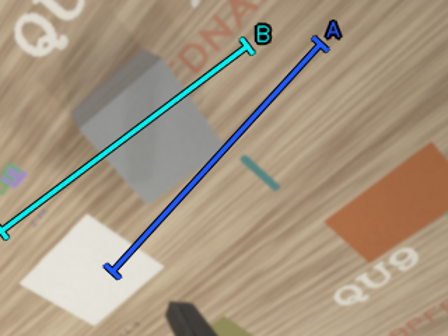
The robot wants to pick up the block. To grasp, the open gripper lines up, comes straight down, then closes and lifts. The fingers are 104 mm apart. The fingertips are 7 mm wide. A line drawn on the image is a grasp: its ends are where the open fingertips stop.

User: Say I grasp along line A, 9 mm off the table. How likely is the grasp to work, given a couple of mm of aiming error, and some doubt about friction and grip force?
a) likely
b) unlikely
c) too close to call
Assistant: b
